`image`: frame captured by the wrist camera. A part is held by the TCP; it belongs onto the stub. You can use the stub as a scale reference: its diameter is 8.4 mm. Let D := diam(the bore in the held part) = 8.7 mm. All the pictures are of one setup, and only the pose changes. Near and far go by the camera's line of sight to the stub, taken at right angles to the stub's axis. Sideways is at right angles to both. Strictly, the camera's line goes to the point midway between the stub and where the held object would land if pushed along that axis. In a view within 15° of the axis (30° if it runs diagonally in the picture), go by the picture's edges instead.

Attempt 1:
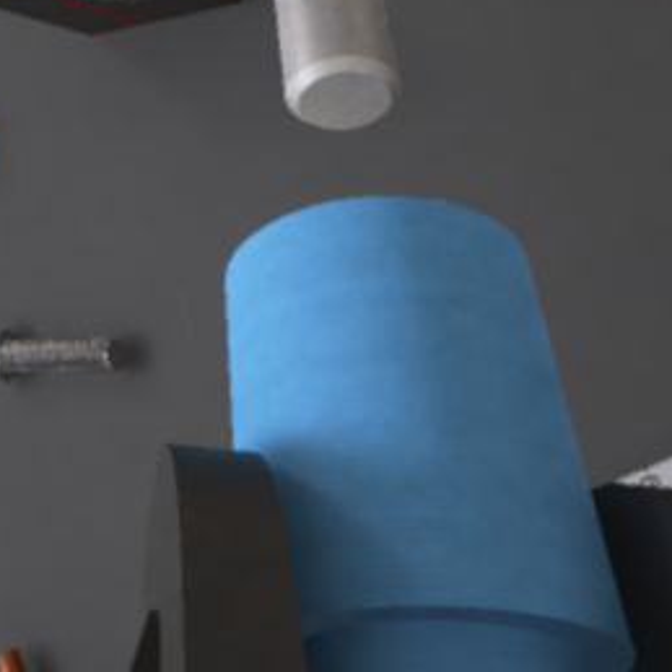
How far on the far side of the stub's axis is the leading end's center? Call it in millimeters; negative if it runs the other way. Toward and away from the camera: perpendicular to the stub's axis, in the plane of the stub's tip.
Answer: 0.0

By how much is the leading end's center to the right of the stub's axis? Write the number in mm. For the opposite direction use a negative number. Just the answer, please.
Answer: 0.0

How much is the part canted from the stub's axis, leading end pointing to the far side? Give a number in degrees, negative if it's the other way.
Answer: 0
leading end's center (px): [371, 276]

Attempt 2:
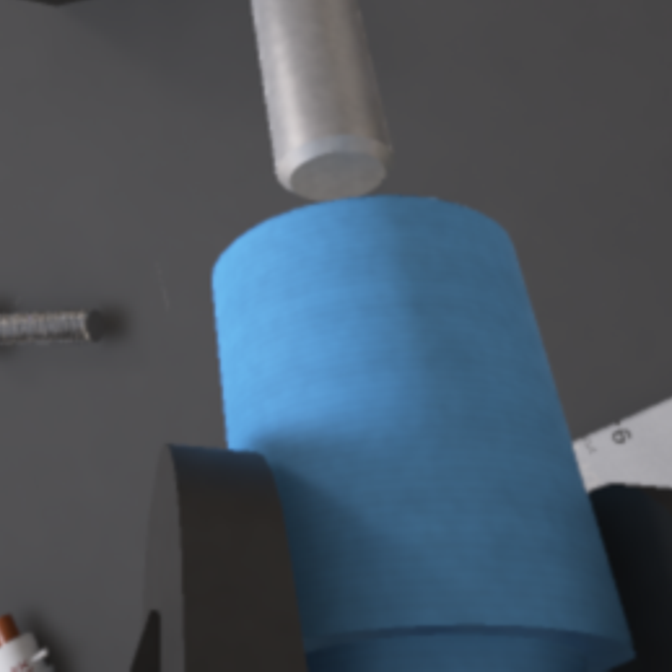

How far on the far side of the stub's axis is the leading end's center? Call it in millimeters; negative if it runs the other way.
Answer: -3.4

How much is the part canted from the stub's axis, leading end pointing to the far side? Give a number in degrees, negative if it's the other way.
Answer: 0
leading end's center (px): [358, 269]

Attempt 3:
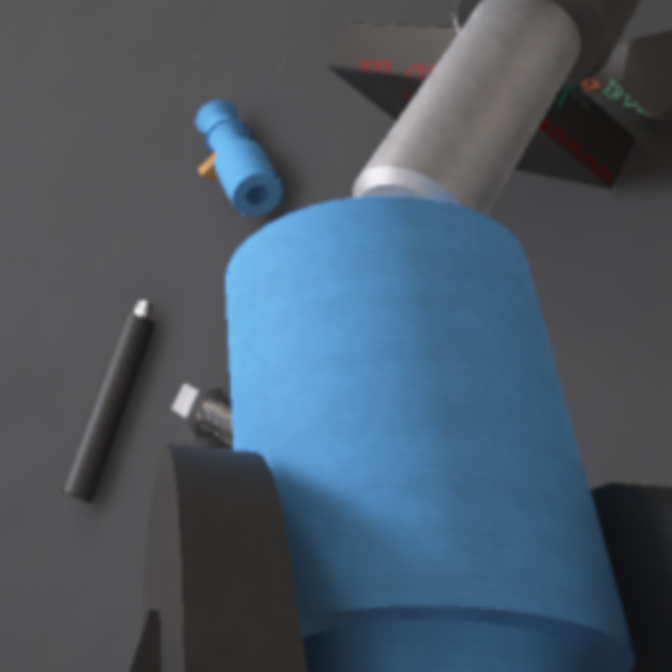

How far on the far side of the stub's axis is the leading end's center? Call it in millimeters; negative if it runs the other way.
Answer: 0.0

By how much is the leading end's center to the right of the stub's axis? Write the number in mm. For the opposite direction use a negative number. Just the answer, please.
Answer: 0.0
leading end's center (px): [371, 276]

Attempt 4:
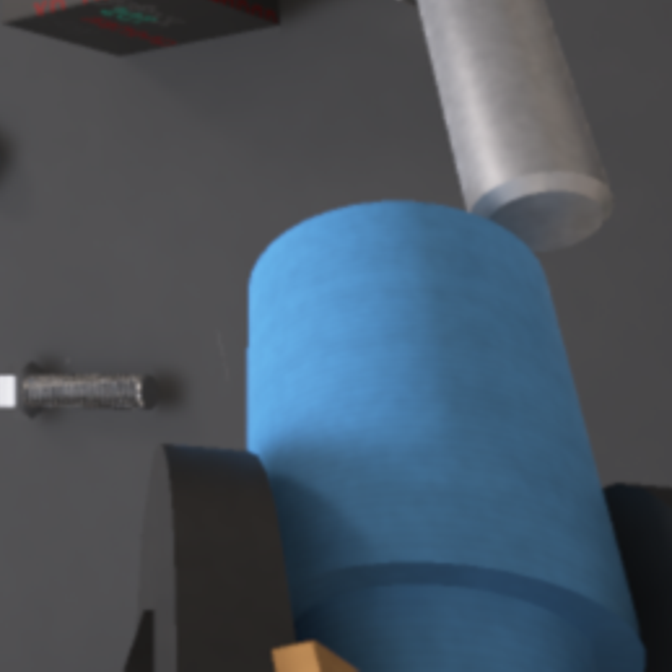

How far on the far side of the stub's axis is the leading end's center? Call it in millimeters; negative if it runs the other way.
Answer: 3.7

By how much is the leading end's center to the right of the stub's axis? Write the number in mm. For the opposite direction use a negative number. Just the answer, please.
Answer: -10.0

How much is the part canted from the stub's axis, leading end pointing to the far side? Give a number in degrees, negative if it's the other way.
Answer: 9
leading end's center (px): [392, 295]
